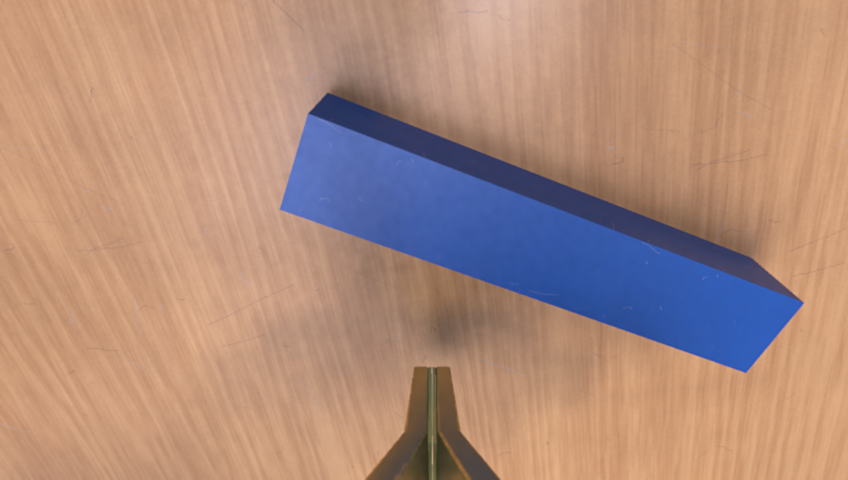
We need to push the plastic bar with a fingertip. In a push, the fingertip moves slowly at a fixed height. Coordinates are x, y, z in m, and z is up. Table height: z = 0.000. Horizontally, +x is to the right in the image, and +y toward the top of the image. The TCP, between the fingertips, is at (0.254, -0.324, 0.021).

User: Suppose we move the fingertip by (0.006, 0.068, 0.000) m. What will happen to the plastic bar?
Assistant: It slides, and turns clockwise by about 25° (seen from above).

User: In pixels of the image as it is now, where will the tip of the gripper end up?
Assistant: (455, 187)

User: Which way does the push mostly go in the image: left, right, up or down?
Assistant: up

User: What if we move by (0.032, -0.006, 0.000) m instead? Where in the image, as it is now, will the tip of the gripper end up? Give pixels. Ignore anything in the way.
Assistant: (530, 407)

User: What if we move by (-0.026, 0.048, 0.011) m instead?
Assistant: (332, 276)

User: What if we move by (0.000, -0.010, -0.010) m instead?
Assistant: (431, 394)

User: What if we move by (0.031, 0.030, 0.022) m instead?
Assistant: (553, 360)

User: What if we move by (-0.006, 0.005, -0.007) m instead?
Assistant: (413, 362)

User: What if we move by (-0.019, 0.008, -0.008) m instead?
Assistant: (372, 354)

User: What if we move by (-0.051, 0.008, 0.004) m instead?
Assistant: (263, 376)
